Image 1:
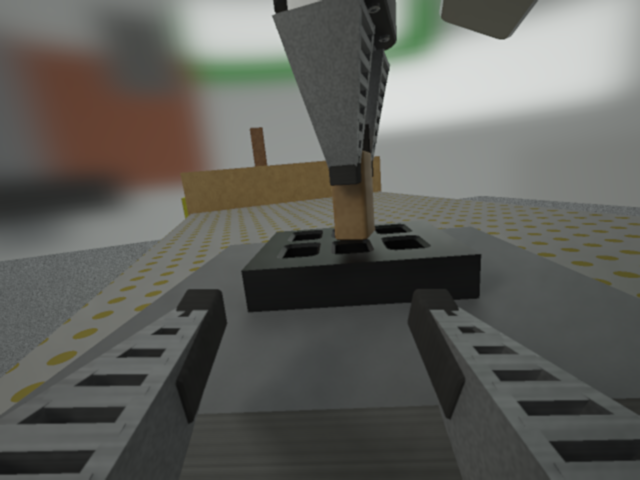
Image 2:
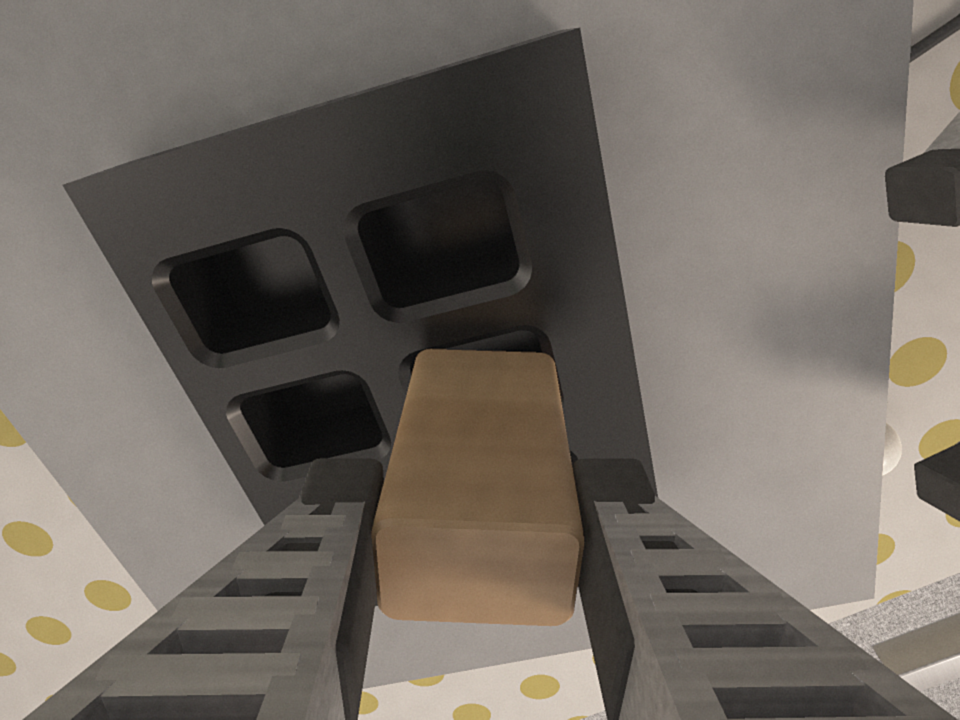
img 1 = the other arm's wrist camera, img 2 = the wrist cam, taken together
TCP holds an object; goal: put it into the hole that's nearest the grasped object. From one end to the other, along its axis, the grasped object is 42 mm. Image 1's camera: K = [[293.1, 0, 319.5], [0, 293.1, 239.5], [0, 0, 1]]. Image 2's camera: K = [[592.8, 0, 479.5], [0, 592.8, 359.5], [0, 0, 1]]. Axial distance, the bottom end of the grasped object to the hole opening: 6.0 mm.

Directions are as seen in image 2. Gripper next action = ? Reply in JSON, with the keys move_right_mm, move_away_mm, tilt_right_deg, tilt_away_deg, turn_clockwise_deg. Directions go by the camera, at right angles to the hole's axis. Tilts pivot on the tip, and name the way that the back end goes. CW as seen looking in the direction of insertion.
{"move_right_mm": -0.4, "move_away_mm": 3.0, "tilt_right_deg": 2, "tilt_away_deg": 0, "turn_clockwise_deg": -16}
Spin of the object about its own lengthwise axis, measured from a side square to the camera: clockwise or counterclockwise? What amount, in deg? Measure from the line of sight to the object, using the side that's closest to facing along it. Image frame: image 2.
Counterclockwise, 1°
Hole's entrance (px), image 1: [351, 245]
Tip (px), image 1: [356, 235]
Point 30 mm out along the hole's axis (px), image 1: [347, 190]
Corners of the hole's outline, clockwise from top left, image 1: [334, 241], [365, 239], [371, 251], [334, 253]
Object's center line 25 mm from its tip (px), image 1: [353, 188]
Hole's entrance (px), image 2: [482, 388]
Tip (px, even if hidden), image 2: [484, 391]
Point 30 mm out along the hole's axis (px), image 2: [484, 492]
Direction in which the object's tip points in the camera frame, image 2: [0.03, -0.48, 0.88]
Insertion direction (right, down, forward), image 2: [-0.01, -0.47, 0.88]
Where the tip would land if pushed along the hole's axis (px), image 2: [484, 374]
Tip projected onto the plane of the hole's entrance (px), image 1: [356, 246]
